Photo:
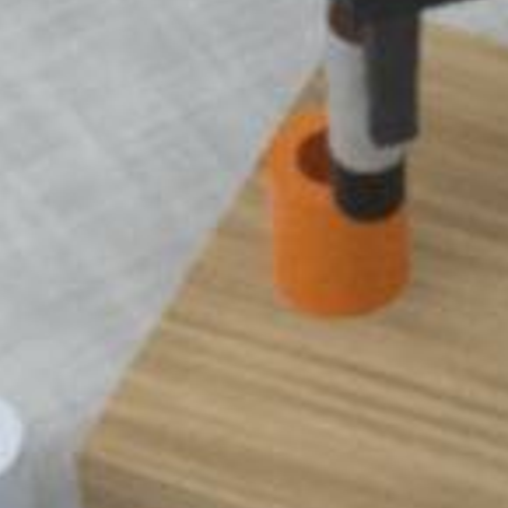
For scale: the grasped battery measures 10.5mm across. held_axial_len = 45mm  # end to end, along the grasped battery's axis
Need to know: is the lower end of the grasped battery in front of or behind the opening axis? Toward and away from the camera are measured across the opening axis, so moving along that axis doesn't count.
in front

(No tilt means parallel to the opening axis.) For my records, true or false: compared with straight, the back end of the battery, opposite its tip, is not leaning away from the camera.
True

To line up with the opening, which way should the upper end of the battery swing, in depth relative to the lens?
Away from the lens
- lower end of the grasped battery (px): (369,192)
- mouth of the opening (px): (336,156)
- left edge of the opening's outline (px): (295,158)
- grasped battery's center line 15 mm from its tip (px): (367,135)
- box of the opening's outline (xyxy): [295, 127, 376, 185]
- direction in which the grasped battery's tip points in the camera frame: [-0.07, 0.55, 0.83]
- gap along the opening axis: 3.2 mm
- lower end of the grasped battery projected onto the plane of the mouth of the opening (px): (369,208)
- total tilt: 12°
